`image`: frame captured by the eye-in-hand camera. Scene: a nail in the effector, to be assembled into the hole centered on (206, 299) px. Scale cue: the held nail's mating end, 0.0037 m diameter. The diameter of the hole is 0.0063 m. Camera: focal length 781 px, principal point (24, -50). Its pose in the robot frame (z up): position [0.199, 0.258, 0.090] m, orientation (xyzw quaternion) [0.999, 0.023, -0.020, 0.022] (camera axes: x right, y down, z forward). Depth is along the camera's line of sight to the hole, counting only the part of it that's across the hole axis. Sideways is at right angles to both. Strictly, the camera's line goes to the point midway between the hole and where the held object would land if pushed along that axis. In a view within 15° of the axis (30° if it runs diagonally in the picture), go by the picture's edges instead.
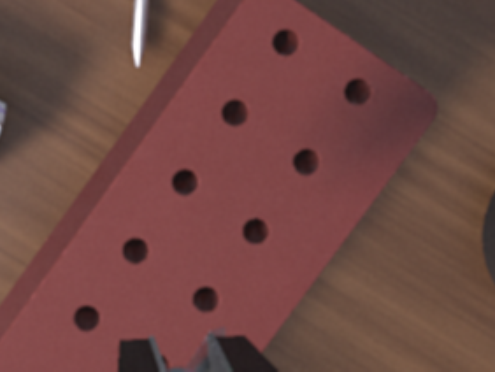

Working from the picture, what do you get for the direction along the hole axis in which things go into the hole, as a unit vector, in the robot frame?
[0.00, 0.00, -1.00]
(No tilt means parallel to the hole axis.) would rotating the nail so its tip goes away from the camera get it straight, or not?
no
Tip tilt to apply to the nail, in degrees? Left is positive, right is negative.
+23°
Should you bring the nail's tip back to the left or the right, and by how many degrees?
The left, 23°
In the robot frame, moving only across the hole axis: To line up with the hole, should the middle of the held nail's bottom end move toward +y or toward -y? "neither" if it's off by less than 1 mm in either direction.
-y
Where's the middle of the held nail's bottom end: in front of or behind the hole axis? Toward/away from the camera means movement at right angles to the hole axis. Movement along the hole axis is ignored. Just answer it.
in front
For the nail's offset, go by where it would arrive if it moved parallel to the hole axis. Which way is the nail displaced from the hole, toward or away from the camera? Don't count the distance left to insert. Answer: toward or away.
toward
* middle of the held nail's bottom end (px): (224, 327)
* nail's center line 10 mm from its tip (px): (210, 348)
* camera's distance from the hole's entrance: 21.1 cm
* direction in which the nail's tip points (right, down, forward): [0.48, 0.02, 0.87]
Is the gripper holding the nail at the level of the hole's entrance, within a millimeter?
no
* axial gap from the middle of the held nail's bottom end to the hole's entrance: 27.9 mm
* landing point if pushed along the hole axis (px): (199, 267)
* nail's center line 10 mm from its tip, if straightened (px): (235, 354)
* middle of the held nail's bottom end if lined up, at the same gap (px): (232, 365)
